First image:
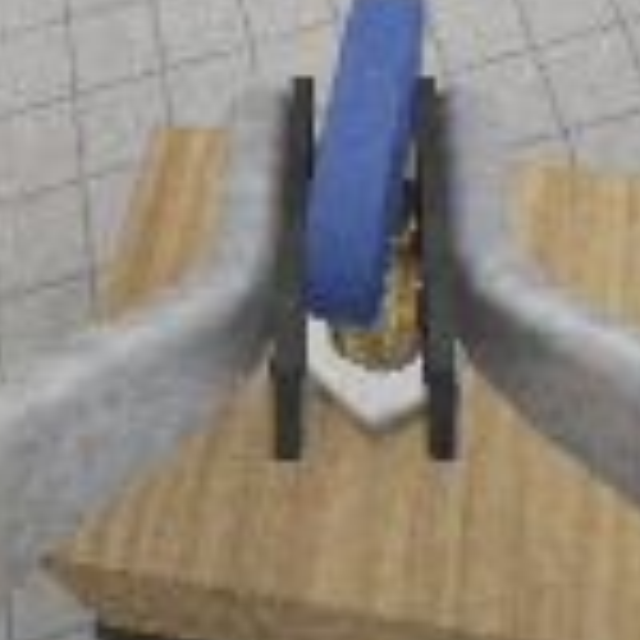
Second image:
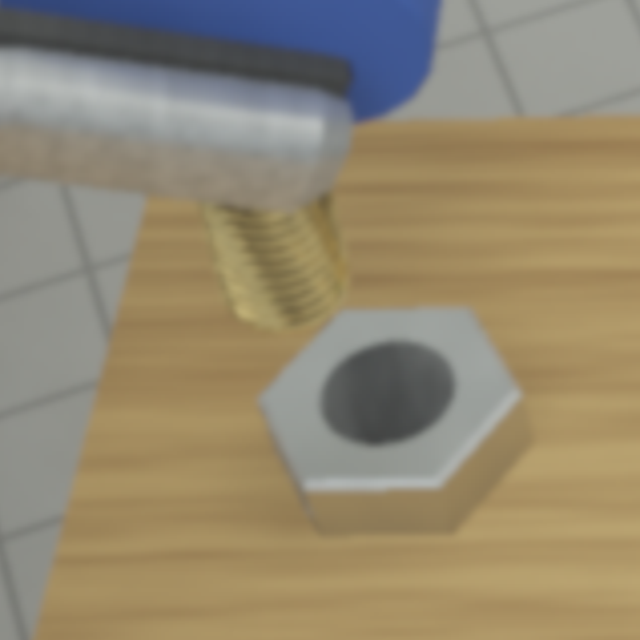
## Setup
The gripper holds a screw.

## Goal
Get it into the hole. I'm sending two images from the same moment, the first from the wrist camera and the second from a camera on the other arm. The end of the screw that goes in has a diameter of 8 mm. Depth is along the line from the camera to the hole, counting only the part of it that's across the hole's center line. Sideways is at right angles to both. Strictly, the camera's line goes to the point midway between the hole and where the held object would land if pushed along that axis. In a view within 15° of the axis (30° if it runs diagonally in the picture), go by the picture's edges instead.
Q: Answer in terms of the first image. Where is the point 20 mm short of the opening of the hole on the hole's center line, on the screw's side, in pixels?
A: (355, 230)

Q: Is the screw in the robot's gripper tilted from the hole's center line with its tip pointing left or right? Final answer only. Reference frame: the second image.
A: Left

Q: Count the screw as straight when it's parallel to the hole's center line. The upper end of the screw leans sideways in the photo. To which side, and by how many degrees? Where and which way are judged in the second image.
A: Right, 3°

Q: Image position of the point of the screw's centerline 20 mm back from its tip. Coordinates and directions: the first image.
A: (369, 196)

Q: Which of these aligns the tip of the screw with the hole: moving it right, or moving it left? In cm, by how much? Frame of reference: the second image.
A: 0.4 cm right

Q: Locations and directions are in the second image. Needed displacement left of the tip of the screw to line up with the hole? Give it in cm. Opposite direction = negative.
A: -0.4

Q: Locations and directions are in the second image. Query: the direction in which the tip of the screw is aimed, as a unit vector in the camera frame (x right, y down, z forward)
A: [-0.04, 0.55, 0.83]

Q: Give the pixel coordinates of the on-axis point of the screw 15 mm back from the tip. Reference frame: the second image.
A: (251, 136)

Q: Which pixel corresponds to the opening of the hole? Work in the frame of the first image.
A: (384, 322)

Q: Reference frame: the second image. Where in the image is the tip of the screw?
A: (285, 284)

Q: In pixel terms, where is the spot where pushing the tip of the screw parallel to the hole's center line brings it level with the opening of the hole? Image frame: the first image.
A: (384, 368)

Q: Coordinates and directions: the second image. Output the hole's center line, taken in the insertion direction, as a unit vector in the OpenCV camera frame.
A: [0.07, 0.64, 0.76]

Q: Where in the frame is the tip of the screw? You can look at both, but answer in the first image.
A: (368, 321)

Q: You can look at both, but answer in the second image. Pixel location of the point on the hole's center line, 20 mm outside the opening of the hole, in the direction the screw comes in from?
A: (319, 178)

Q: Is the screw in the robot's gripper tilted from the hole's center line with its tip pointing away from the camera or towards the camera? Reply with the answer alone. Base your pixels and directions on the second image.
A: Away

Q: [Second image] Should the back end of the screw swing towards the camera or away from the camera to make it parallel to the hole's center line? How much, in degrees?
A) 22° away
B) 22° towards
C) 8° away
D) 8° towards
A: C

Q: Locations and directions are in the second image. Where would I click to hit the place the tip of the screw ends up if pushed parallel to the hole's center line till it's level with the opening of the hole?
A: (325, 402)

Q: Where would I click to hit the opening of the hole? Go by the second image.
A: (387, 392)
